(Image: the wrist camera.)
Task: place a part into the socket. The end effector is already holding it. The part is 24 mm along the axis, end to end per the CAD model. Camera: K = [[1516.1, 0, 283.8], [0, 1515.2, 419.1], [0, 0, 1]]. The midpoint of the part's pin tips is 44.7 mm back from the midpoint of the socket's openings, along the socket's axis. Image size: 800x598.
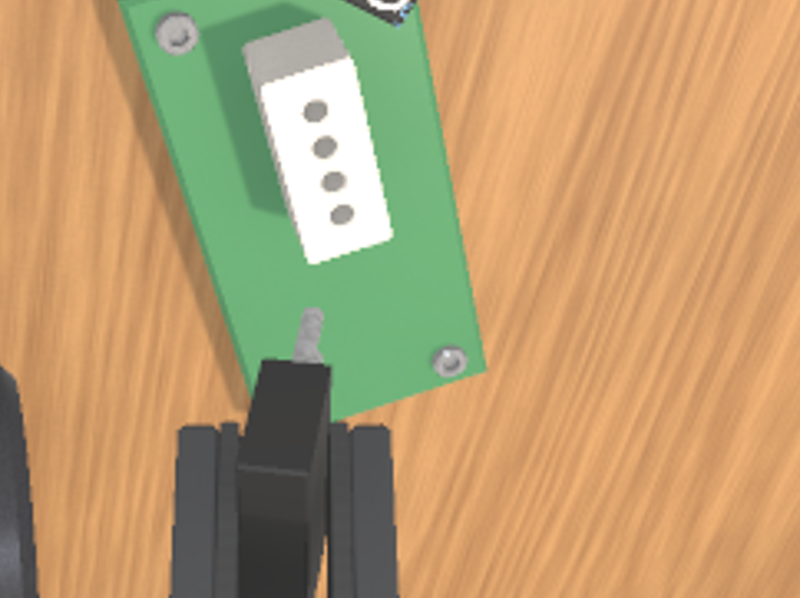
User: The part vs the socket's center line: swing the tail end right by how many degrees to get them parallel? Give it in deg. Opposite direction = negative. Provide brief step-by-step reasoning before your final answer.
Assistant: Leading end at [312, 376]
20 mm back along its center line: [279, 528]
If it were straight, that would be at [365, 517]
The difference has a component of 84.0 px left
At about 11.56 px/mm, that's 84.0 / 11.56 = 7.3 mm
Its tail end leans asin(7.3 / 20) = 21° that way, so its leading end points right
Answer: 21
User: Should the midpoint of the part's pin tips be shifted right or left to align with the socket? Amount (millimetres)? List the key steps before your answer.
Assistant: Leading end at [312, 376], socket at [329, 166]
Gap along the axis ≈ 44.7 mm
Pushed straight in, it lands at [225, 146]
Its miss has a component of 88.4 px left
Scale that way ≈ 8.38 px/mm
Offset = 88.4 / 8.38 = 10.5 mm
Answer: 10.5 mm right
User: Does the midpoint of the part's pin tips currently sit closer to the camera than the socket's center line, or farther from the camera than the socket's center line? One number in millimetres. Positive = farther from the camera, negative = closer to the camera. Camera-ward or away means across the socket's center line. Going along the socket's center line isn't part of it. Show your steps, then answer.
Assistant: Leading end at [312, 376], socket at [329, 166]
Gap along the axis ≈ 44.7 mm
Pushed straight in, it lands at [225, 146]
Its miss has a component of 59.9 px closer to the camera
Scale that way ≈ 7.15 px/mm
Offset = 59.9 / 7.15 = 8.4 mm
Answer: -8.4
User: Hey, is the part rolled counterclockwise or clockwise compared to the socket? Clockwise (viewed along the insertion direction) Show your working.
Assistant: Across its leading end, its midline runs from [301, 375] to [322, 377]
Matched to the socket, that would run from [302, 377] to [322, 375]
So it's rolled about 13° clockwise
Answer: Clockwise
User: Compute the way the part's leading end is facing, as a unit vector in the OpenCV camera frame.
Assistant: [0.16, -0.68, 0.72]
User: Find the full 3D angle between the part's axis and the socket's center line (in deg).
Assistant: 22
